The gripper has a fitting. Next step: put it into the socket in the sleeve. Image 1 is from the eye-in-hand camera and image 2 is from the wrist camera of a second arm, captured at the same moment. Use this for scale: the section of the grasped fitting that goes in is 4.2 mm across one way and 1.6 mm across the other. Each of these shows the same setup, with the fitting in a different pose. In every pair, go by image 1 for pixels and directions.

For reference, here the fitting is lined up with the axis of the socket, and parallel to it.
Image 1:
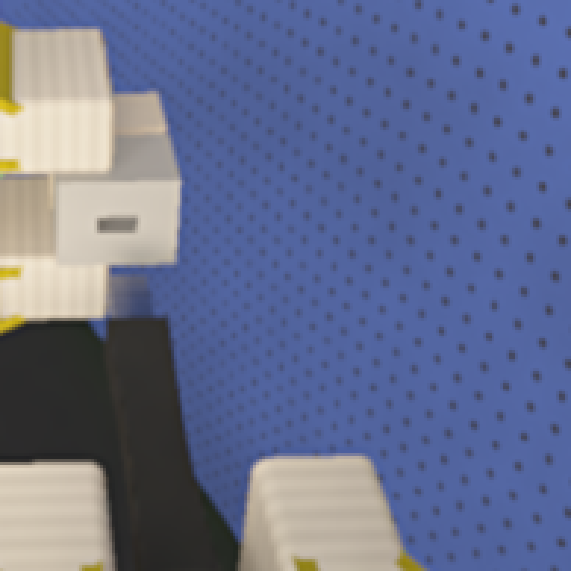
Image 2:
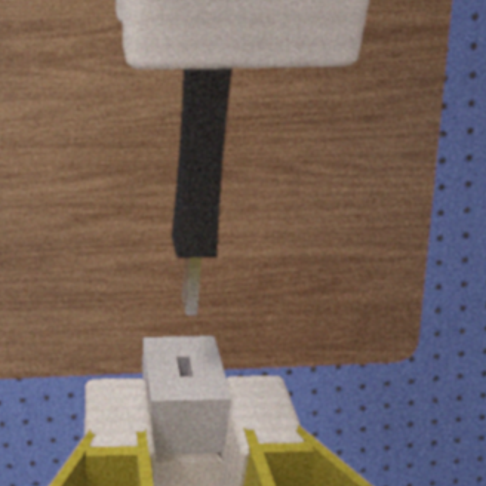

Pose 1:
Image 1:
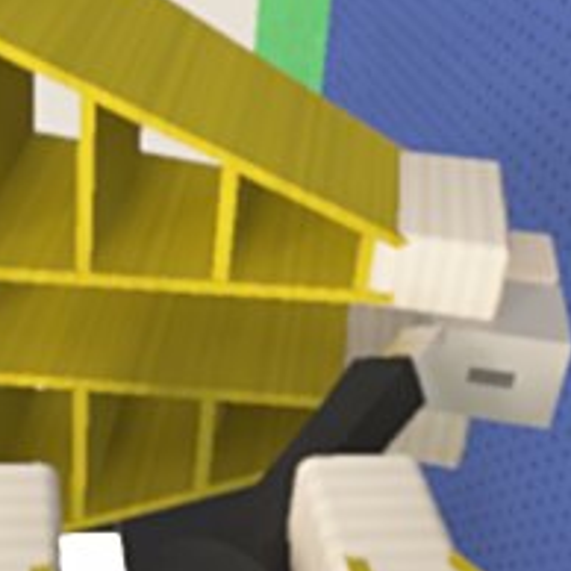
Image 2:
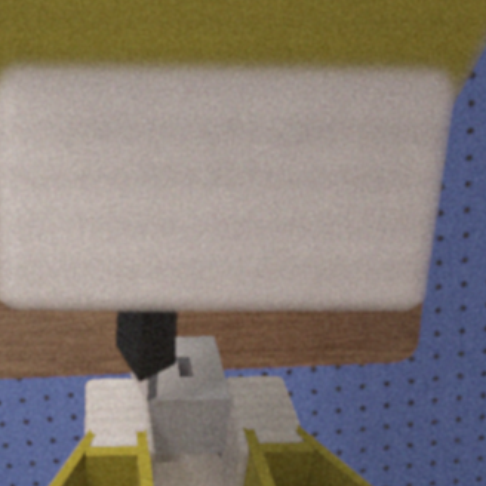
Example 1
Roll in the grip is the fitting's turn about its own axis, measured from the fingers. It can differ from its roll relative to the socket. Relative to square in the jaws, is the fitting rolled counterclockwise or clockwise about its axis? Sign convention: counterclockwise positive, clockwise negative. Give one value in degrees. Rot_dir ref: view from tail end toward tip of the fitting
25
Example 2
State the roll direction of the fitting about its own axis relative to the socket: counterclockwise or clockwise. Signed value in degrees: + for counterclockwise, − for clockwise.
27
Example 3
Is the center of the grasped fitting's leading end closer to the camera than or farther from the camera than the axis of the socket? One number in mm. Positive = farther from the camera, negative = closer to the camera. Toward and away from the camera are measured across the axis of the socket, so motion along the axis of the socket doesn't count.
-8.4
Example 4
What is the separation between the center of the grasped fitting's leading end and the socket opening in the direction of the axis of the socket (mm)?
3.3 mm

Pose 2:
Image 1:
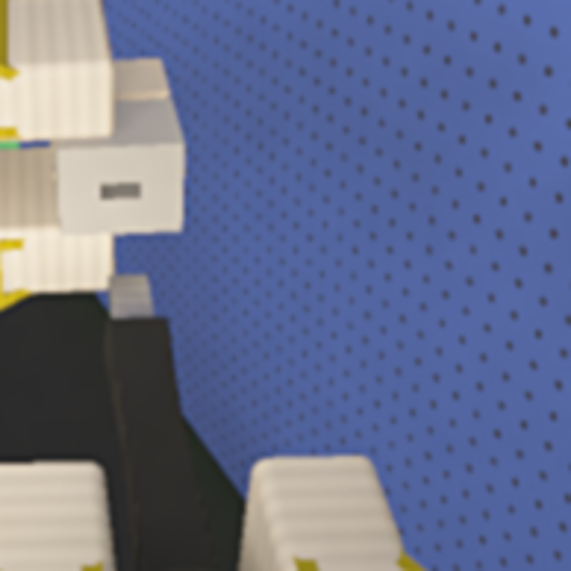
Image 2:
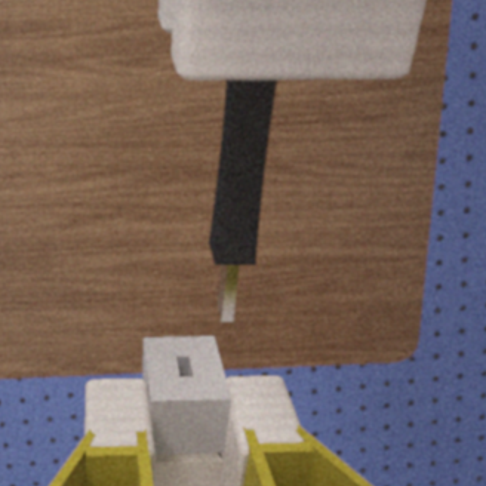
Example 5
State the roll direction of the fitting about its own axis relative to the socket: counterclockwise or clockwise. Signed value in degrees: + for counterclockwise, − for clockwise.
-2
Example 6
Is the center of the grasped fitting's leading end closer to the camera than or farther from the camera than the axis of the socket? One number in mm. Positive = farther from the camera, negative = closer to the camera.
5.0
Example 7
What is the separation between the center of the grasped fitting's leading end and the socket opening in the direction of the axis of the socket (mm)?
10.2 mm
